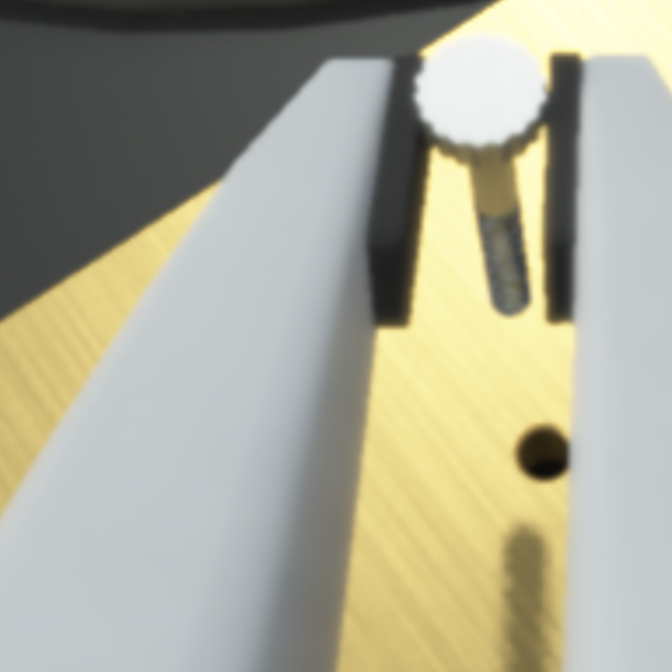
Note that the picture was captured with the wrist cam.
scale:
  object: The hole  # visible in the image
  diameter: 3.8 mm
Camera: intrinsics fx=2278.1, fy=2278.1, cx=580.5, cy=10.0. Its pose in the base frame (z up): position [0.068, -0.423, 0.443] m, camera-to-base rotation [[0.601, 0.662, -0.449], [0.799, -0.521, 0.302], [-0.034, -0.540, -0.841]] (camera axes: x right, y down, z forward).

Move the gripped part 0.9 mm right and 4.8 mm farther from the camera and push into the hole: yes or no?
No. That move goes the wrong way. Shift the gripped part 0.9 mm right and 4.8 mm closer to the camera. Then push it straight in.

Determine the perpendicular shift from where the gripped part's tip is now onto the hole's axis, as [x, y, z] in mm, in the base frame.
[4.6, -1.5, 0.0]

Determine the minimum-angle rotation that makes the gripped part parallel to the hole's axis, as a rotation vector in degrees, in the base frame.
[0, 0, 0]

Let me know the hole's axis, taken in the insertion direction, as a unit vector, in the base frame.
[0.00, 0.00, -1.00]

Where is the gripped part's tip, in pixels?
(510, 298)

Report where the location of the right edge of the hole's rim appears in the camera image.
(572, 448)

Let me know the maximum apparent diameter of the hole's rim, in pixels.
55 px

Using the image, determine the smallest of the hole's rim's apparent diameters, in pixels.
51 px

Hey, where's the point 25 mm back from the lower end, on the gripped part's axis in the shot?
(482, 103)

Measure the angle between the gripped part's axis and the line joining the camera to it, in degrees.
26 degrees

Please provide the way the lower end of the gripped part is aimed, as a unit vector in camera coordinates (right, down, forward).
[0.04, 0.54, 0.84]

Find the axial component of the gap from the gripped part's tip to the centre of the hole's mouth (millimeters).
15.0 mm

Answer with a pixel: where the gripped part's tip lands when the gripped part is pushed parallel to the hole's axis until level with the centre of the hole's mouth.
(523, 390)

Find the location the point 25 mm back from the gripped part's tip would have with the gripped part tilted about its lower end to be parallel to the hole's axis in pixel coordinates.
(483, 102)

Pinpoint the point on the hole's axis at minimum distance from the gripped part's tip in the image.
(533, 363)
